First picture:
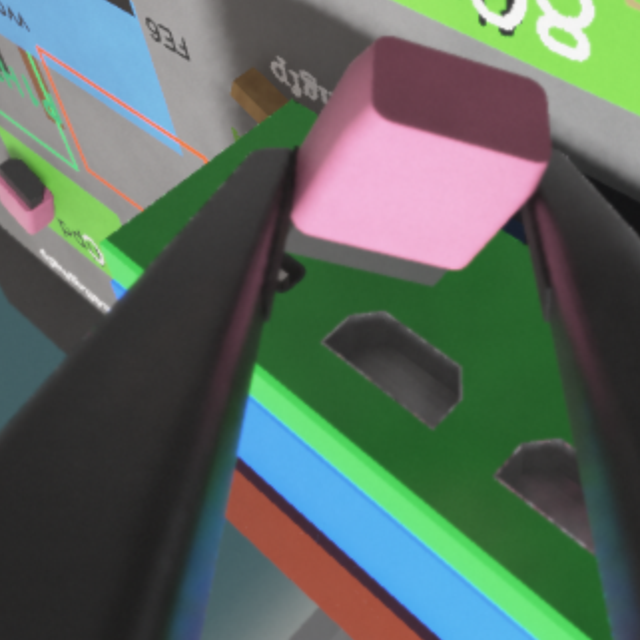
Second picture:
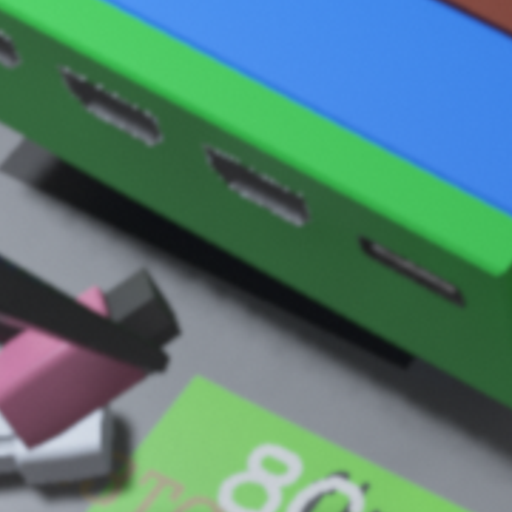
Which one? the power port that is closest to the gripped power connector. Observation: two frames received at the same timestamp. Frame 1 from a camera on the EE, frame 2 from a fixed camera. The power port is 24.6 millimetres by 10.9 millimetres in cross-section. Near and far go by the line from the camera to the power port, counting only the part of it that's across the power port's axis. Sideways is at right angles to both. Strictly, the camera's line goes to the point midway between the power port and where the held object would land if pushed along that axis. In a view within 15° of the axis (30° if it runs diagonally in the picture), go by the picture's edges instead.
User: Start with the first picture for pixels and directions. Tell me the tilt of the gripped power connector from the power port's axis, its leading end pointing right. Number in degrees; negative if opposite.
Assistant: -25
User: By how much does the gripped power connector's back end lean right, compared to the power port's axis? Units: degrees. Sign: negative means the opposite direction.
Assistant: 25
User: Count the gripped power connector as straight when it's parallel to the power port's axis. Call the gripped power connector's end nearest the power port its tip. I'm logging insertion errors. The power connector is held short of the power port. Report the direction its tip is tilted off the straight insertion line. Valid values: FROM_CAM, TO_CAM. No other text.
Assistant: FROM_CAM
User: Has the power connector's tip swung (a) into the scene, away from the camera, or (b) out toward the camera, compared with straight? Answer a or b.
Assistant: a
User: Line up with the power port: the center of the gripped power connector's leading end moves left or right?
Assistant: right
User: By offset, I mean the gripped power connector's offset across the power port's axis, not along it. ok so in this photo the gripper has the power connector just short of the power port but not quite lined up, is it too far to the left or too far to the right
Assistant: too far to the left
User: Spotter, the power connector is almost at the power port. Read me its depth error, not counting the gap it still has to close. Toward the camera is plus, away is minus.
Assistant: -0.6 mm
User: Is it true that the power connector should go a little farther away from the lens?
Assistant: No
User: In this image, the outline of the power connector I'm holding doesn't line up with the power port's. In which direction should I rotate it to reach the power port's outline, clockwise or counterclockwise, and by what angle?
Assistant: Clockwise, 42°.
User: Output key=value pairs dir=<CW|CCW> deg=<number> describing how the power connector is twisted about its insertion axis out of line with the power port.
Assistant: dir=CCW deg=42
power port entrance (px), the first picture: (398, 361)
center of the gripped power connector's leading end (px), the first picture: (358, 239)
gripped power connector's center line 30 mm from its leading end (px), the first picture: (444, 124)
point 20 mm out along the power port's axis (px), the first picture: (390, 287)
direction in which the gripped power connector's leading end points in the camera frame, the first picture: [-0.40, 0.58, 0.72]
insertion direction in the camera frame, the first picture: [0.06, 0.72, 0.69]
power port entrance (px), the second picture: (258, 188)
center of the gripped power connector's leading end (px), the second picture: (164, 302)
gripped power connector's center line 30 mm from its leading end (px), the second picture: (30, 392)
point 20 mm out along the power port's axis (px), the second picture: (193, 260)
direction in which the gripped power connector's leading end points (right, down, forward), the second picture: [0.82, -0.56, 0.08]
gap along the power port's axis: 31.6 mm
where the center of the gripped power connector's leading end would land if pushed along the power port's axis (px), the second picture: (268, 187)
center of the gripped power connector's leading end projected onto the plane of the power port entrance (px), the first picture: (375, 360)
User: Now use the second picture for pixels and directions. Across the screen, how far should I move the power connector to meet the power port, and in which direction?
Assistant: 1.3 mm to the left
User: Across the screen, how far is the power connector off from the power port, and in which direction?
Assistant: 1.3 mm to the right
